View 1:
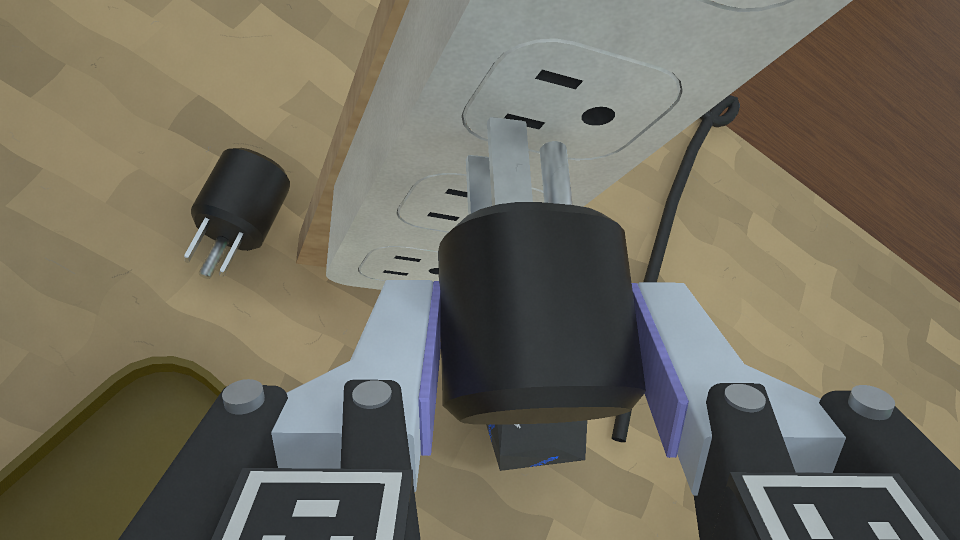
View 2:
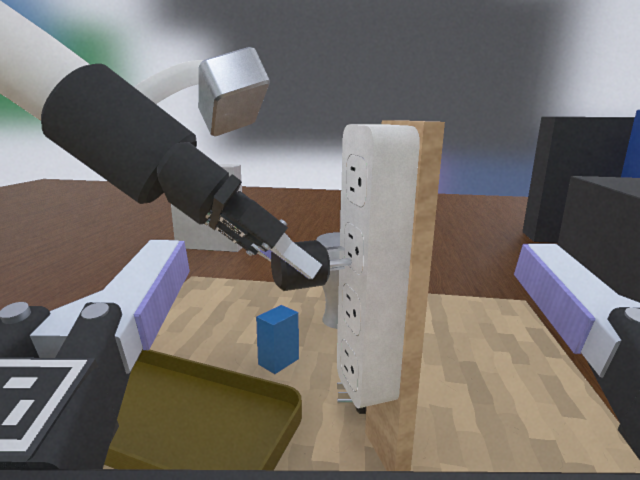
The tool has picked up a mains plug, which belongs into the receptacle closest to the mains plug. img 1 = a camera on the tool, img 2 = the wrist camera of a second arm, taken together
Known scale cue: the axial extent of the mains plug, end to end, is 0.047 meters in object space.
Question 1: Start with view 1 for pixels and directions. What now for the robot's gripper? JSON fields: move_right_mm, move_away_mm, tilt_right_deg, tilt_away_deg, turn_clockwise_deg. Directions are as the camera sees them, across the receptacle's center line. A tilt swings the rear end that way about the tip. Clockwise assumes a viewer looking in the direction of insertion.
{"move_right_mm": 8.0, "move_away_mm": -5.7, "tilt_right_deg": -3, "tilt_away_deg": -1, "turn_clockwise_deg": 5}
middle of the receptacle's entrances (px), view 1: [567, 108]
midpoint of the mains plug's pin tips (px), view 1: [521, 142]
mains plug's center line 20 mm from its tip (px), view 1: [530, 249]
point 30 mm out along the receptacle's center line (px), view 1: [575, 278]
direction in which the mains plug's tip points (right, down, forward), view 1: [-0.05, -0.95, 0.32]
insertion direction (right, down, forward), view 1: [0.01, -0.94, 0.34]
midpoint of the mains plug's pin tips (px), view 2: [346, 259]
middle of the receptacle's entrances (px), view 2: [353, 248]
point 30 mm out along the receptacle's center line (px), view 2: [307, 252]
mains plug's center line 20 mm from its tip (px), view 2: [317, 262]
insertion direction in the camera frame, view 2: [0.95, -0.08, 0.29]
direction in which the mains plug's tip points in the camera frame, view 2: [0.93, -0.09, 0.35]
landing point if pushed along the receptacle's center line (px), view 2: [350, 258]
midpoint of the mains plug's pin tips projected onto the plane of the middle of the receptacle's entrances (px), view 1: [521, 129]
